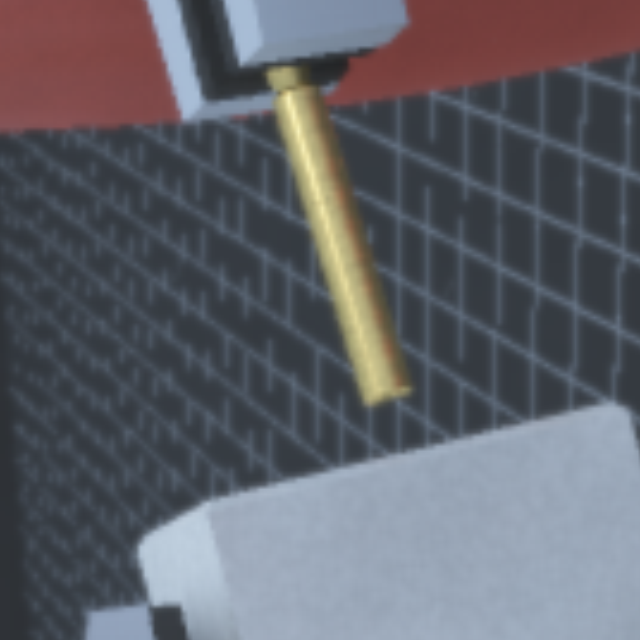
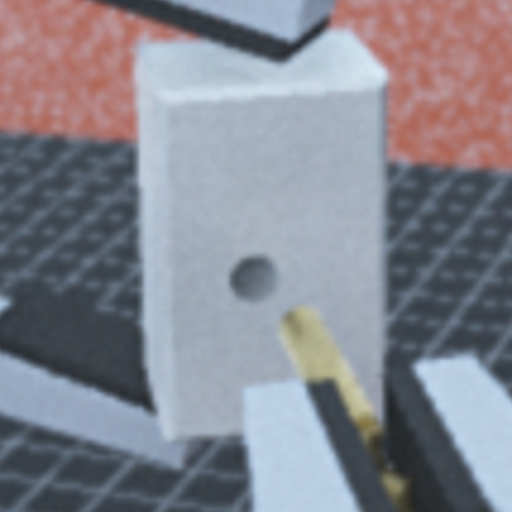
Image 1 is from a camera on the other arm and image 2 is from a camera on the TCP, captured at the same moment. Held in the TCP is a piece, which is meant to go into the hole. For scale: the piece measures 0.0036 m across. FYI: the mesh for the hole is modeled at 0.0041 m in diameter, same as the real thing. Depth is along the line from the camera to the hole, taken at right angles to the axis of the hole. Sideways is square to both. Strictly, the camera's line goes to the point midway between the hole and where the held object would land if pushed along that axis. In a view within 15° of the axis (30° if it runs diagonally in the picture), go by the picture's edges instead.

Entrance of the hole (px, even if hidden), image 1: [389, 464]
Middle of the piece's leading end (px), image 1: [389, 399]
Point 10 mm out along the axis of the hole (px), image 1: [350, 322]
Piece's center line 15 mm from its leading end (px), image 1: [326, 193]
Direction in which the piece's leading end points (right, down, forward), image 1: [0.28, 0.96, -0.05]
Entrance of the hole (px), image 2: [254, 279]
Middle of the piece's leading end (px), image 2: [300, 326]
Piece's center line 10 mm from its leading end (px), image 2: [324, 371]
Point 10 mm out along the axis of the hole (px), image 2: [275, 324]
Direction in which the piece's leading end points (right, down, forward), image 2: [-0.05, -0.37, 0.93]
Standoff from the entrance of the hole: 5 mm
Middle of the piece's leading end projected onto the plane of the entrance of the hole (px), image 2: [290, 305]
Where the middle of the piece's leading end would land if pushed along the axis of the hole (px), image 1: [407, 463]
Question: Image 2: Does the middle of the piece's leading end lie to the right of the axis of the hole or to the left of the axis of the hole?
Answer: Right
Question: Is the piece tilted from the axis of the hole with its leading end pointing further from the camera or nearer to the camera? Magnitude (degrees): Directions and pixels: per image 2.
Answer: 2 degrees further
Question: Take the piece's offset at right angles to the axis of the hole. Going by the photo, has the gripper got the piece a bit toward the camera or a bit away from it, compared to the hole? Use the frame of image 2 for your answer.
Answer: A bit away from the camera, 3 mm.
